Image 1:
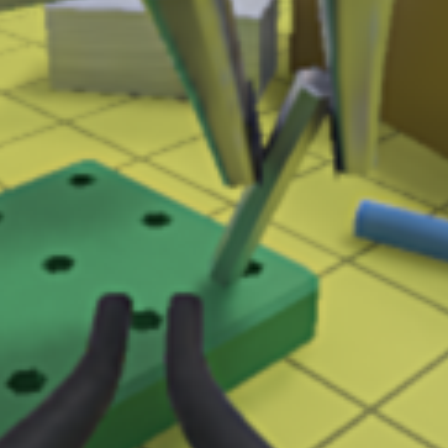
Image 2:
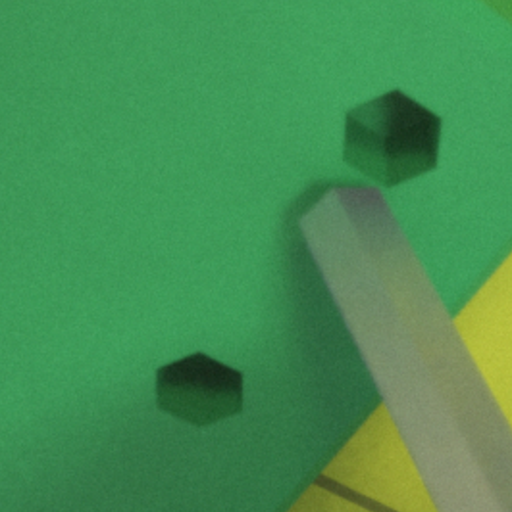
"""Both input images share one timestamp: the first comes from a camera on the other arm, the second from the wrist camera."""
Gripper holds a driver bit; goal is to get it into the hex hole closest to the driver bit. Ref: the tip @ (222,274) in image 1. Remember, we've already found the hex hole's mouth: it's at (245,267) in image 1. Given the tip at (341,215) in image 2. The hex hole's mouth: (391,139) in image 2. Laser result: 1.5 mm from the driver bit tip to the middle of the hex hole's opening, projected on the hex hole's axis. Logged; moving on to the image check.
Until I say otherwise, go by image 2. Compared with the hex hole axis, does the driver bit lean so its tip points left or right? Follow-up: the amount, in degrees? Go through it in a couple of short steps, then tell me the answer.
Tip at (341,215)
20 mm back along its center line: (442,408)
If it were straight, that would be at (341,364)
The difference has a component of 100.6 px right
At about 14.83 px/mm, that's 100.6 / 14.83 = 6.8 mm
Its tail end leans asin(6.8 / 20) = 20° that way, so its tip points left
So: left, 20°
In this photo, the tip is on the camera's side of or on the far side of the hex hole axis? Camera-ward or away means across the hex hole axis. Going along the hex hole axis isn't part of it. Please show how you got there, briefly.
Image 2: tip at (341,215), hex hole at (391,139)
Image 1: tip at (222,274), hex hole at (245,267)
Let g be the gap along the axis, d the offset away from image 2's camera, and s the offset to the right in image 2
s ≈ -4.0 mm
In image 2 it looks 5.6 mm out along the axis: 0.43 g + 0.9 d + 0.04 s = 5.6
In image 1 it looks -1.4 mm out along the axis: 0.85 g - 0.52 d - 0.08 s = -1.4
Solving: g = 1.5 mm, d = 5.7 mm
So: far side
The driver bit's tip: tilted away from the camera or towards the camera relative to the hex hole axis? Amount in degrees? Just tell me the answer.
towards, 17°
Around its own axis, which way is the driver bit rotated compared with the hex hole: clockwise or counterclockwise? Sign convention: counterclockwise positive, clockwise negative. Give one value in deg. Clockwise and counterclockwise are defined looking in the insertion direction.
20
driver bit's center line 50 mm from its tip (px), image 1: (304,110)
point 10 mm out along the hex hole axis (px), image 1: (246,228)
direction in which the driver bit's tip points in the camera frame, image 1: [-0.30, 0.55, 0.78]
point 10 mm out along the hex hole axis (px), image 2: (396,201)
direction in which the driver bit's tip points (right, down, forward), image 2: [-0.42, -0.75, 0.52]
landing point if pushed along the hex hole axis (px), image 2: (342,206)
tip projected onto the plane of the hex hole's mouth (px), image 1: (222,279)
